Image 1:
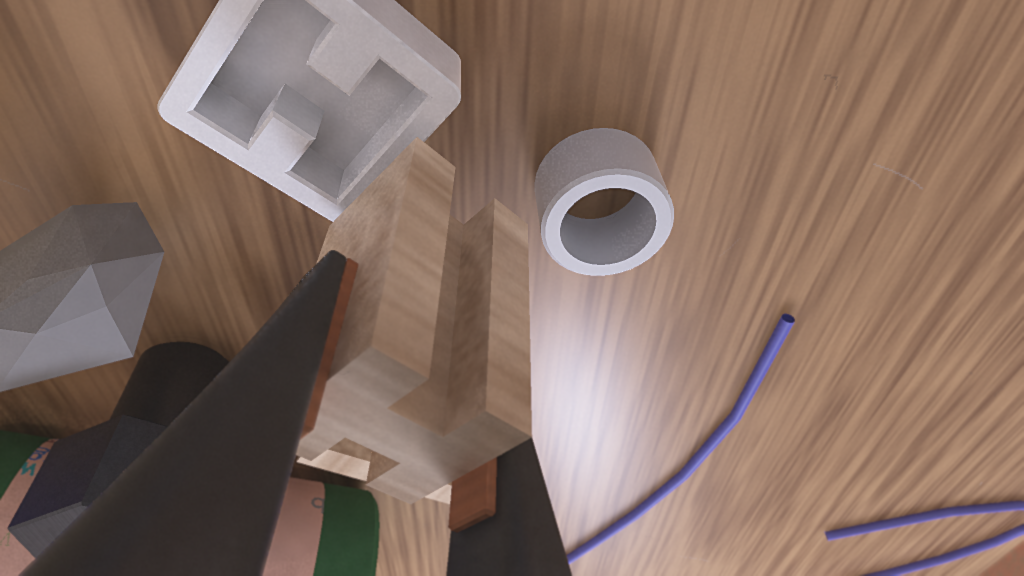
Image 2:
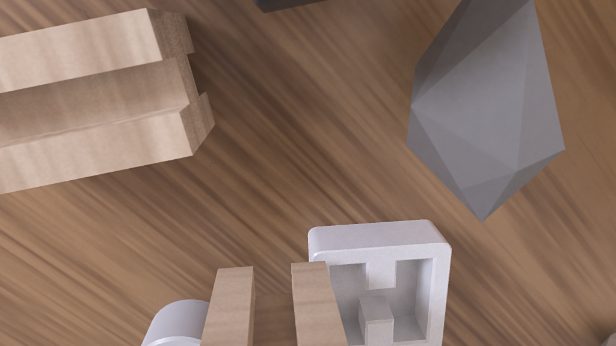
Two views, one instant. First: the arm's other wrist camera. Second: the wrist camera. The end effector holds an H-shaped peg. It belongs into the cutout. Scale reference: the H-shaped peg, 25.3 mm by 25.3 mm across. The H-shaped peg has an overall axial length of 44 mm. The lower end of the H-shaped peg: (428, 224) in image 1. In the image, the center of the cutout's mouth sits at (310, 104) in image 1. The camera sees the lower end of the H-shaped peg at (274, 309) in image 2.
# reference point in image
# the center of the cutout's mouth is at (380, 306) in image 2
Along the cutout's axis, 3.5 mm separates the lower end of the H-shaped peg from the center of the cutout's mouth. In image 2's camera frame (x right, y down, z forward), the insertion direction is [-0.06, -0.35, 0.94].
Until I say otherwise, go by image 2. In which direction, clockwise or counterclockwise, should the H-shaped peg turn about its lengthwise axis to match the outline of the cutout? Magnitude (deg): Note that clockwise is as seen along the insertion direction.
Counterclockwise, 1°
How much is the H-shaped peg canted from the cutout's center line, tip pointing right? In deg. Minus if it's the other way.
-2
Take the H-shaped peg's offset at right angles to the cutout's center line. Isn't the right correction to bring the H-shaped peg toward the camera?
No
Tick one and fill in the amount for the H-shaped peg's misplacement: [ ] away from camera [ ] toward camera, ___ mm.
Toward camera, 7.6 mm
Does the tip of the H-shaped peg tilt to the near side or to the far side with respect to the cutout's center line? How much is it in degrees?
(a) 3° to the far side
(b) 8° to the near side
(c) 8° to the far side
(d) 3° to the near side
a
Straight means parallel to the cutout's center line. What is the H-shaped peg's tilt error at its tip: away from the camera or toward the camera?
The tip is off by 3° away from the camera.
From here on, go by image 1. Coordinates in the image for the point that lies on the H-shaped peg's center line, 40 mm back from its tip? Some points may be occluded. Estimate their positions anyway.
(398, 409)
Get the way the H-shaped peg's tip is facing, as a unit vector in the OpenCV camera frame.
[0.01, -0.69, 0.72]
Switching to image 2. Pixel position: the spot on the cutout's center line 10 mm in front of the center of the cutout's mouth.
(391, 334)
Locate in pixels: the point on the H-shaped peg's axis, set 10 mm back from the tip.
(275, 338)
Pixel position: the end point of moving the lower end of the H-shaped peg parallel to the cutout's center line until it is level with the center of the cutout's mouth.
(275, 300)
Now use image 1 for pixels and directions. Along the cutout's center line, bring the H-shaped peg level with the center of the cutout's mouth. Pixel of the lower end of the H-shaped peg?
(429, 213)
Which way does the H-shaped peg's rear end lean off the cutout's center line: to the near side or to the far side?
Far side
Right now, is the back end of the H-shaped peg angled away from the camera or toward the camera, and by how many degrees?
Away from the camera, 2 degrees
